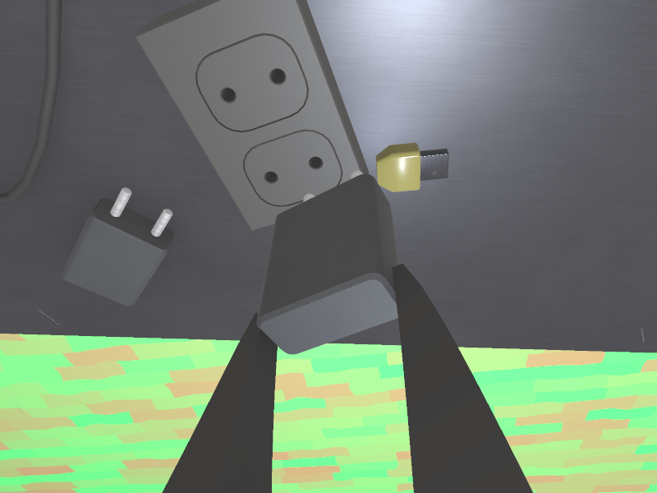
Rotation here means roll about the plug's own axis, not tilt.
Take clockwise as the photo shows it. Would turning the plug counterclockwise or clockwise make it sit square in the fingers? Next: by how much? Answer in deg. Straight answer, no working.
5° clockwise
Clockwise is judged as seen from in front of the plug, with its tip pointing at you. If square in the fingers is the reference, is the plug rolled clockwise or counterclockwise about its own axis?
Clockwise
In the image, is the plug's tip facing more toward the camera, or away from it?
Away
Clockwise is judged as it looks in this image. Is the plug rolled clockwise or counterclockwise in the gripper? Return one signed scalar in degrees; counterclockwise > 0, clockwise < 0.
+5
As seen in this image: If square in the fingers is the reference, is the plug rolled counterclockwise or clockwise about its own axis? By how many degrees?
5° counterclockwise
